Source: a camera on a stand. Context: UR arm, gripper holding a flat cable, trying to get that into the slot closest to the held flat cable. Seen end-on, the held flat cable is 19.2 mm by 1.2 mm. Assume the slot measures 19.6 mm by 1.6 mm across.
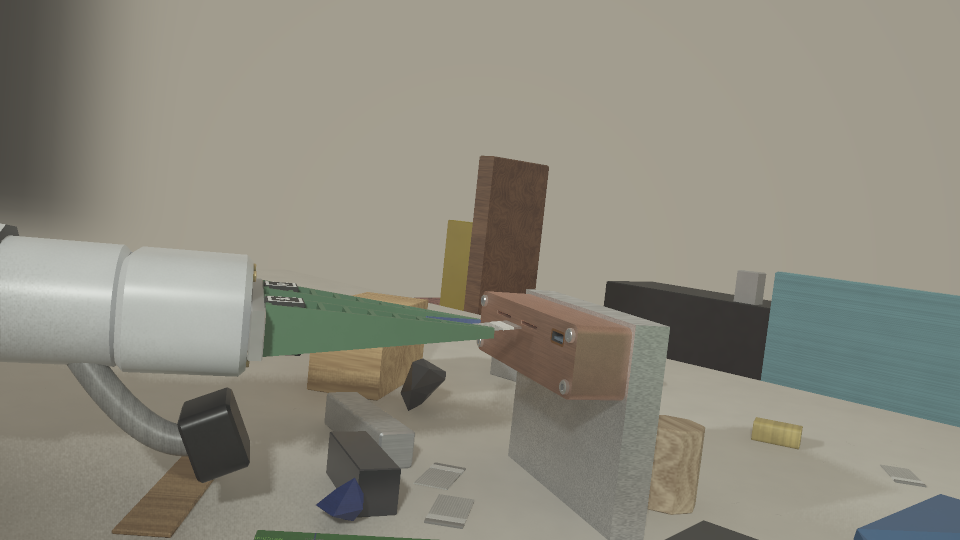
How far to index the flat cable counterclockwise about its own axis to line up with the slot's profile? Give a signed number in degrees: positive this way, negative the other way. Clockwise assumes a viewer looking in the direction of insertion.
0

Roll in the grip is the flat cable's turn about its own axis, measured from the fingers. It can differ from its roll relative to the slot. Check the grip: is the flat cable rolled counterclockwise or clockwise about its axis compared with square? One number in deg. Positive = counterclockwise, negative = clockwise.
0

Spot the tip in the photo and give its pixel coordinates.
(513, 324)

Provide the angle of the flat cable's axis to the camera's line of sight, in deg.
67 degrees

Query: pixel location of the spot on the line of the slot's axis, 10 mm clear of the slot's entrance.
(511, 324)

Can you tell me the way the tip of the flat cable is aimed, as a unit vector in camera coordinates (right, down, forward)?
[0.94, -0.06, 0.35]

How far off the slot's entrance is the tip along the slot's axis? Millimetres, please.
8.5 mm

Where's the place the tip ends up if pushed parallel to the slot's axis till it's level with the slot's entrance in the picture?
(528, 325)

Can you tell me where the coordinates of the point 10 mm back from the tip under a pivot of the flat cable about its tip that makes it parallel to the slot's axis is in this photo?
(496, 323)

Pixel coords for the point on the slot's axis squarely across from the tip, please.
(513, 324)
